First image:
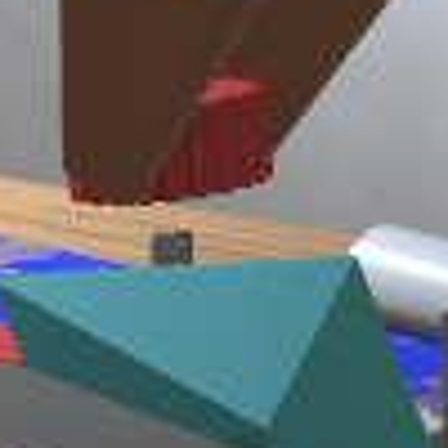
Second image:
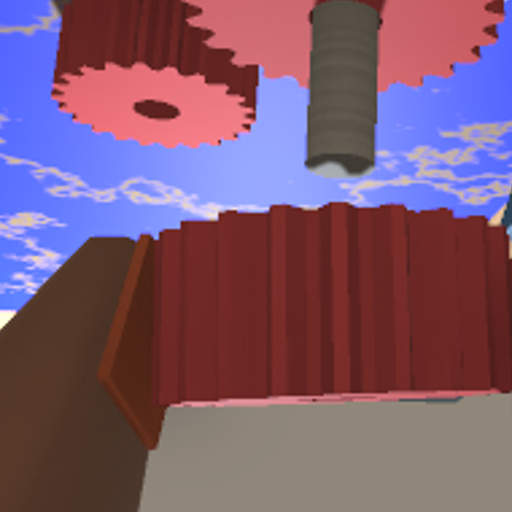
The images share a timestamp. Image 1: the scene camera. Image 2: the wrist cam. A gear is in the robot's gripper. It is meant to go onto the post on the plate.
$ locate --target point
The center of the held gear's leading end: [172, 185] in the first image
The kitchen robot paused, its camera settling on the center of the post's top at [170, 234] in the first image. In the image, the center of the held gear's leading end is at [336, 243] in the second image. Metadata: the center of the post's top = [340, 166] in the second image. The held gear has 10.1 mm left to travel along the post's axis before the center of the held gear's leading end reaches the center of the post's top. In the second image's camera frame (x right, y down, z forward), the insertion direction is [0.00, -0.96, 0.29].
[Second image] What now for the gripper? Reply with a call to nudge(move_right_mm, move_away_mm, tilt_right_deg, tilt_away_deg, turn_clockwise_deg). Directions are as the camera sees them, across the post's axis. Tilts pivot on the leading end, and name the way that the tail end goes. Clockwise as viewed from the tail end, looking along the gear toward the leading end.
nudge(0.1, 0.4, -3, -6, 0)

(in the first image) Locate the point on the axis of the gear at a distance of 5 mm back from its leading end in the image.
[169, 161]

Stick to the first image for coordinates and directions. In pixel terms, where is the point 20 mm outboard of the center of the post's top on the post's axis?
[169, 137]

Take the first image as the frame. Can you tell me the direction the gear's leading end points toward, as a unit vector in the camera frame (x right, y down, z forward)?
[0.12, 0.99, 0.12]

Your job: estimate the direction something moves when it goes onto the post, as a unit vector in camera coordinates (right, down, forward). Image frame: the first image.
[0.01, 0.99, 0.14]

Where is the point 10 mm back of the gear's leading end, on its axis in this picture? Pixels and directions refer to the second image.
[338, 326]

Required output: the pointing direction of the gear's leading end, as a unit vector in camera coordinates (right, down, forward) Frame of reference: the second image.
[-0.04, -0.98, 0.19]

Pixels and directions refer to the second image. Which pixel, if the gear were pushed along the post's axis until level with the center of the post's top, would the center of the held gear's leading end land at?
[339, 165]

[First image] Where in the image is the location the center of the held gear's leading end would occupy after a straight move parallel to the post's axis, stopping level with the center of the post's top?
[172, 234]
